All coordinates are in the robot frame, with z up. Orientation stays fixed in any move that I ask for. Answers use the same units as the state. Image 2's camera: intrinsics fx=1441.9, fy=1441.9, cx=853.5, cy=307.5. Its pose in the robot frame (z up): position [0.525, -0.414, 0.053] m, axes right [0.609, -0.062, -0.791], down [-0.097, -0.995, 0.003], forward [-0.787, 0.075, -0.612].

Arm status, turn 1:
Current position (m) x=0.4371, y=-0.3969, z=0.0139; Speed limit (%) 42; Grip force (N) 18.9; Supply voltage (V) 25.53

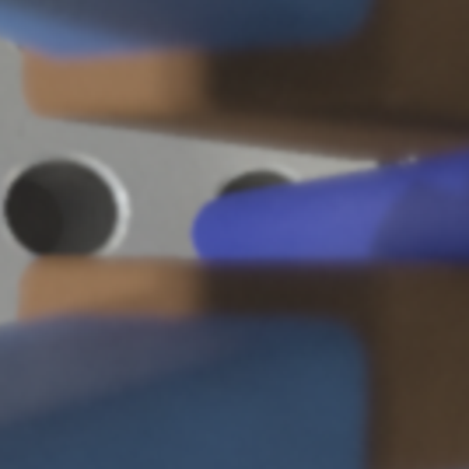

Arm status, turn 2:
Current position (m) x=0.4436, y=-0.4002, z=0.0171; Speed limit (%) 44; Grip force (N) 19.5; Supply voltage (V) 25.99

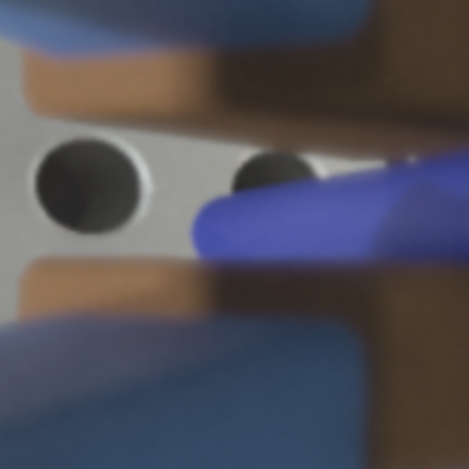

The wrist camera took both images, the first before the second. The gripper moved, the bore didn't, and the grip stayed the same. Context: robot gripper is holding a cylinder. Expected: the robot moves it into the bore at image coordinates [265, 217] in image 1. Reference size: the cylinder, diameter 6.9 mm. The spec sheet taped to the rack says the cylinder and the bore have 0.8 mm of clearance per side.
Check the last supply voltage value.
25.99 V

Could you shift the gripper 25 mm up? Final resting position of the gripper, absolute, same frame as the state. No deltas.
x=0.4436, y=-0.4002, z=0.0421
